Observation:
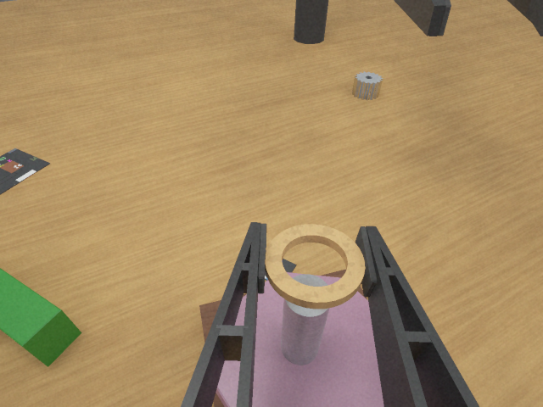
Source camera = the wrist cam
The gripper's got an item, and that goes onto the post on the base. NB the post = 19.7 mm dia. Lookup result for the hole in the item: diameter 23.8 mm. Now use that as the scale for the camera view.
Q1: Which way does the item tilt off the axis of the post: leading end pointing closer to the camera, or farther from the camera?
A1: Closer
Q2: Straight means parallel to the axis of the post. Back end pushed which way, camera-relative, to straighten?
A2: Toward the camera.
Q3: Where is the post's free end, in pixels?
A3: [308, 294]
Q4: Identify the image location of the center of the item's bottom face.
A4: [313, 266]
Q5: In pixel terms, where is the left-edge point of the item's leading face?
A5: [266, 258]
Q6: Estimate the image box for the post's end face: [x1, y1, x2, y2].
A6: [284, 274, 332, 316]
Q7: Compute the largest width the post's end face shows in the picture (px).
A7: 48 px
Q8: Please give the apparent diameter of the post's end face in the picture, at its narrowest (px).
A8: 42 px
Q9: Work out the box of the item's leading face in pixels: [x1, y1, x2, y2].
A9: [265, 231, 362, 309]
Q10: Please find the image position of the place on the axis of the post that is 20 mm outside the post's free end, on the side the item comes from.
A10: [312, 266]
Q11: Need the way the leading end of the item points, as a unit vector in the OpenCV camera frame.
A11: [0.01, 0.75, 0.66]
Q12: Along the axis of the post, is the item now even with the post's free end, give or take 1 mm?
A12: No
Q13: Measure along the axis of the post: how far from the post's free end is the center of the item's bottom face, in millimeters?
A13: 20.0 mm
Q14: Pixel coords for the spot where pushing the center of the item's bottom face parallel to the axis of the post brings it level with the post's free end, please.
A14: [308, 294]
